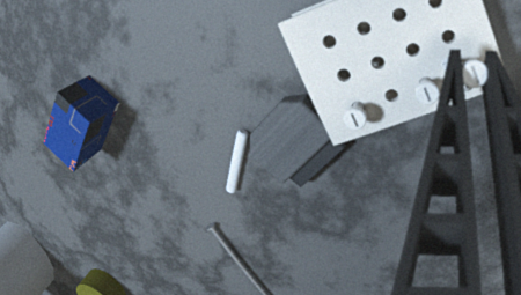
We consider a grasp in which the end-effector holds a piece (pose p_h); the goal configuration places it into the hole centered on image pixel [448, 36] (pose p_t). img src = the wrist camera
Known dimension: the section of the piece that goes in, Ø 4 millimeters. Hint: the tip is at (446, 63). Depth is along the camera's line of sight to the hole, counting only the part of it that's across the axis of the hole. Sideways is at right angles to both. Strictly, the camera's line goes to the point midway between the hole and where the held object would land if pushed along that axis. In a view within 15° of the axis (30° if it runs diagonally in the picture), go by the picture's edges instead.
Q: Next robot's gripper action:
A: Tilt the piece's rear end 13° to the left and 6° away from the viewer, pivoting on its tip. Move the piece 4 mm to the right and 8 mm toward the viewer. Then guide it straight in.
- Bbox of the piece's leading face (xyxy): [440, 57, 452, 69]
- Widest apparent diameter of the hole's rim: 14 px
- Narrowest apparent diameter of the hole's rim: 14 px
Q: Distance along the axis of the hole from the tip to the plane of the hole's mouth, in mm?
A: Unclear from nearly end-on: about 0 to 7 mm. A side view would help.
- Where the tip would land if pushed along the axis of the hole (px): (446, 62)
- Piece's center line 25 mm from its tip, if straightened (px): (454, 88)
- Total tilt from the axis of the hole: 14°
